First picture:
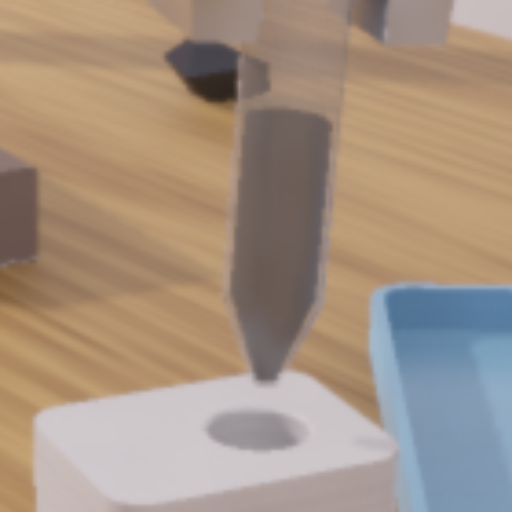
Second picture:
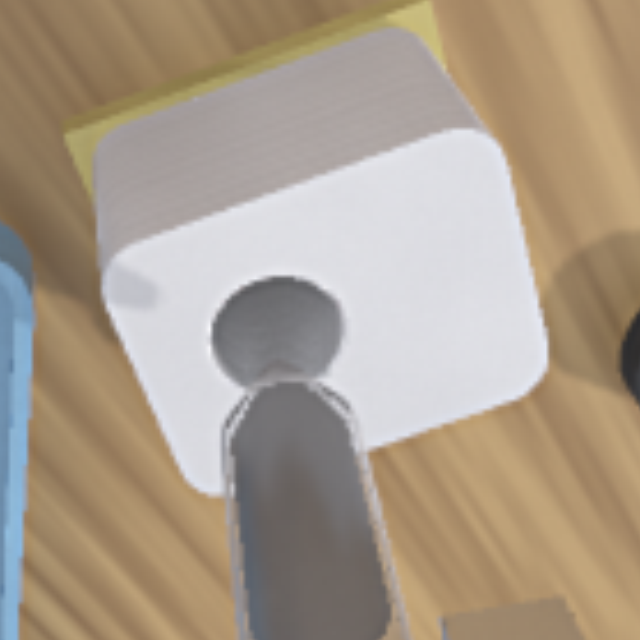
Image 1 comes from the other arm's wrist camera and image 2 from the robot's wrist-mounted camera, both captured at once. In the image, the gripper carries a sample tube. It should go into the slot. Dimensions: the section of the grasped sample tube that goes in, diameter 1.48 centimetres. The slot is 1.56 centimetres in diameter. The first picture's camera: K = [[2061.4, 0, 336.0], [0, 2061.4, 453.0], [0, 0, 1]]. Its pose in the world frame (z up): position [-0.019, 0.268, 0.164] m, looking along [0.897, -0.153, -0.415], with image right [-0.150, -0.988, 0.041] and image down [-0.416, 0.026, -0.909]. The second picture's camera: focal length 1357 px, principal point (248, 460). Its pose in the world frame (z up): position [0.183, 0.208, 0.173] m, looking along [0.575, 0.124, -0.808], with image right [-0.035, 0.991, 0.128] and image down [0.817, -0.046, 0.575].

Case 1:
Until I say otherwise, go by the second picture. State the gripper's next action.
Tilt the sample tube's back end 3° right, pivoting on its tip. Shift the sample tube 0.9 mm right. Then slide it straight in.
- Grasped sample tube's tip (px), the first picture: (265, 383)
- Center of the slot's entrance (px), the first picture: (258, 428)
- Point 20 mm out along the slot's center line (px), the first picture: (262, 302)
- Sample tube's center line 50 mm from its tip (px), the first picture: (294, 50)
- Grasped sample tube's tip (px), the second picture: (279, 373)
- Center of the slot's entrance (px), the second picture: (277, 338)
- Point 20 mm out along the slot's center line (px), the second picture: (305, 435)
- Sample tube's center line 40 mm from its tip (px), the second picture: (320, 616)
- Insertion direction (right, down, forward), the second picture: [-0.13, -0.57, 0.81]
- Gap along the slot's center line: 7.0 mm
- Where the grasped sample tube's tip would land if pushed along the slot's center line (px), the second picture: (270, 341)
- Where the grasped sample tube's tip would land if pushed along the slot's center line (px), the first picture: (263, 426)
